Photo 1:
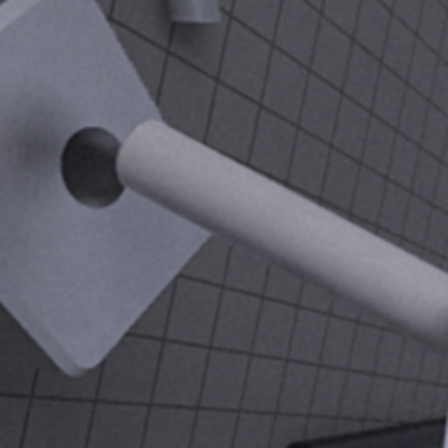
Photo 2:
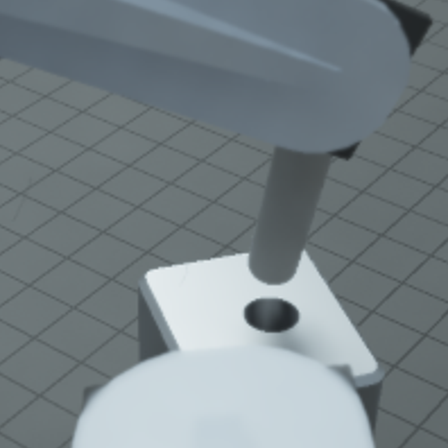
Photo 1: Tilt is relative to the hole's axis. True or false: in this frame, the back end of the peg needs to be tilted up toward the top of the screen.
True
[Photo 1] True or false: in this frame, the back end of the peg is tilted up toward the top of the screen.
False
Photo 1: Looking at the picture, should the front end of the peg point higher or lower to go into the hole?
lower
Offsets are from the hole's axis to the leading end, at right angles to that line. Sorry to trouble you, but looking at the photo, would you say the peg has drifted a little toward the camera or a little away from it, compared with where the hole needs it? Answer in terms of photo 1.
toward
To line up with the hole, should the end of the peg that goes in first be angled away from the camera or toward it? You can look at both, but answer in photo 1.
away
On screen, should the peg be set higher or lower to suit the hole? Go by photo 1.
lower
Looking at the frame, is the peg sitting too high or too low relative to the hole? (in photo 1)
Too high
